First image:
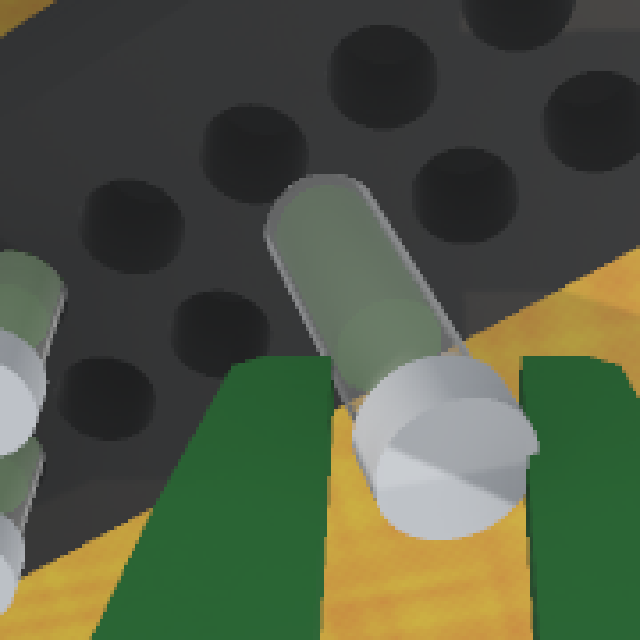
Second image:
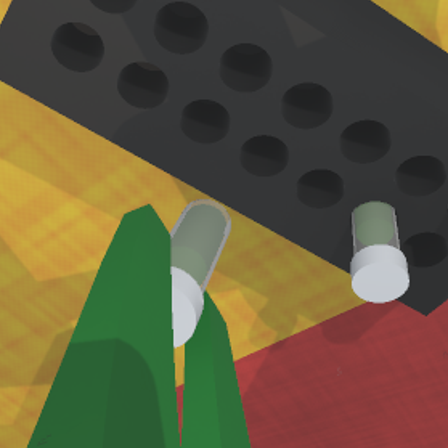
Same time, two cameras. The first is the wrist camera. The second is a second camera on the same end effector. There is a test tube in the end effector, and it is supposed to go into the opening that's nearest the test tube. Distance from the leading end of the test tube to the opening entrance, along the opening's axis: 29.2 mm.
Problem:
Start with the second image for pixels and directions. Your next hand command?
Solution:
Swing the test tube's tail end 9° right and 15° away from the camera, pivoting on its tip. Shift the test tube 3 mm left and 4 mm toward the camera. Then guide it straight in.
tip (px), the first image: (319, 221)
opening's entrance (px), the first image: (382, 78)
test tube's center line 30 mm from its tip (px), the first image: (421, 406)
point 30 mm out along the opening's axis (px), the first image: (377, 217)
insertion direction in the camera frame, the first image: [-0.01, -0.55, 0.83]
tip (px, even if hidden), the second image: (206, 221)
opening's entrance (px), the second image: (205, 122)
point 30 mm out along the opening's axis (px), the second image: (191, 205)
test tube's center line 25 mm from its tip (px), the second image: (177, 277)
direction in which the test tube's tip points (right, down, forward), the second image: [0.23, -0.45, 0.86]
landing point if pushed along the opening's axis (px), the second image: (217, 138)
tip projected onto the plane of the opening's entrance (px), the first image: (332, 84)
